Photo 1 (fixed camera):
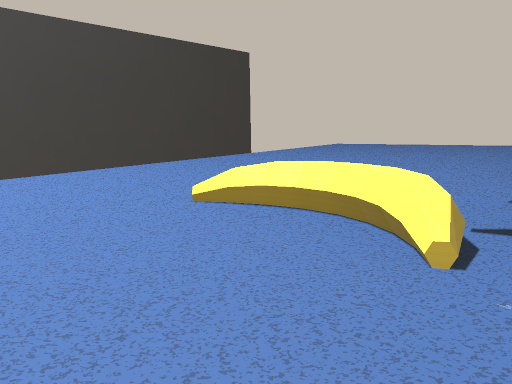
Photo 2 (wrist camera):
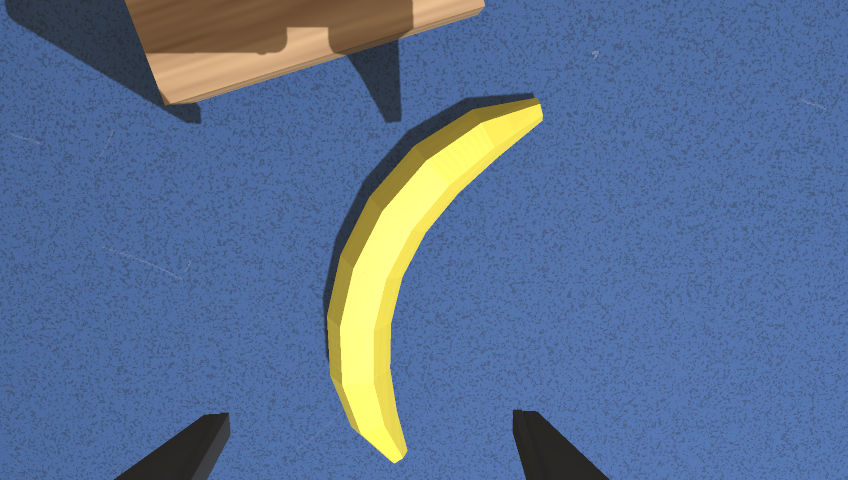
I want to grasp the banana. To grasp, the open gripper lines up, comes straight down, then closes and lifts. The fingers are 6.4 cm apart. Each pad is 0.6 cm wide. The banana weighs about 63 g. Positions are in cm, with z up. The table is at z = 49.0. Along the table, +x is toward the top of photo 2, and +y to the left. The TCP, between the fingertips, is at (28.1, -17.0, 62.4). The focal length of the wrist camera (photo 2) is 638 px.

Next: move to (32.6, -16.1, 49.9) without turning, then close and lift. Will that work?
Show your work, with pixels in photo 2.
Open fingertips: (288, 163) and (448, 162)
Their height above the table: 0.9 cm
Way in: a finger hits the banana at (450, 172).
Answer: No

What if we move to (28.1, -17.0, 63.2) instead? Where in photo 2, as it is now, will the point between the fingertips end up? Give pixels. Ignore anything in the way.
(369, 440)

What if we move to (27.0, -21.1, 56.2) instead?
(510, 354)

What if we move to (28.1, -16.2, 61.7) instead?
(342, 405)

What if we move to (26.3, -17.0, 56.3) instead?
(384, 378)

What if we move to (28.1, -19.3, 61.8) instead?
(471, 407)
